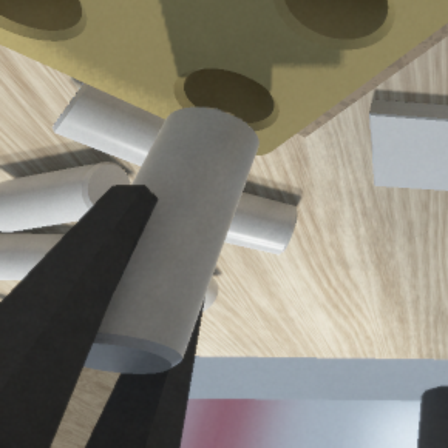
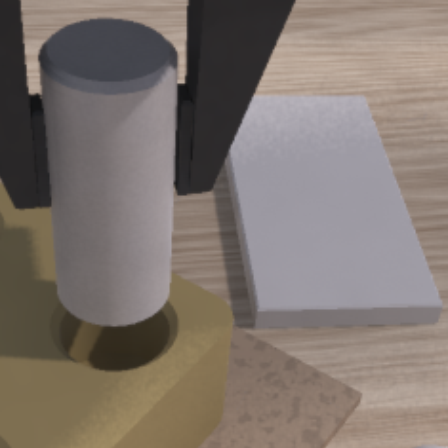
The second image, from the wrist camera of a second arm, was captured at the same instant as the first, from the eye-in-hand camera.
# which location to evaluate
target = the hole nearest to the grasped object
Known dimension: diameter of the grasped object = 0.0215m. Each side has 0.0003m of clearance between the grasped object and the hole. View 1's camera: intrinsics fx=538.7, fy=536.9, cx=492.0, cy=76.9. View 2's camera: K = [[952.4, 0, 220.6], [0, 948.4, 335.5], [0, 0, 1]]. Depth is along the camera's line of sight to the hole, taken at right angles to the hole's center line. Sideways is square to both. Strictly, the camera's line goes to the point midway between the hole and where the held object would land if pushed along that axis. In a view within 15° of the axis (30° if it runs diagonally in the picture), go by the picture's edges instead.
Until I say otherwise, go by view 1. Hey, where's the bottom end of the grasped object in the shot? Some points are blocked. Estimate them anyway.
(214, 131)
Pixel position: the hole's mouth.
(227, 102)
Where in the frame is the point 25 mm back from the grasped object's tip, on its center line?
(174, 224)
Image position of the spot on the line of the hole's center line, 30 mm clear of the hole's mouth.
(181, 206)
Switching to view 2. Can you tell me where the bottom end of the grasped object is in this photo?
(113, 290)
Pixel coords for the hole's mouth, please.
(114, 324)
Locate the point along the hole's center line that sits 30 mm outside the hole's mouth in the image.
(112, 206)
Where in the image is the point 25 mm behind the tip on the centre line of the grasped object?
(111, 187)
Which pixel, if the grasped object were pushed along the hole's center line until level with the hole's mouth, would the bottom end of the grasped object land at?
(114, 324)
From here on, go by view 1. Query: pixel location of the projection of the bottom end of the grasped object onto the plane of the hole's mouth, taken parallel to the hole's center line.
(227, 102)
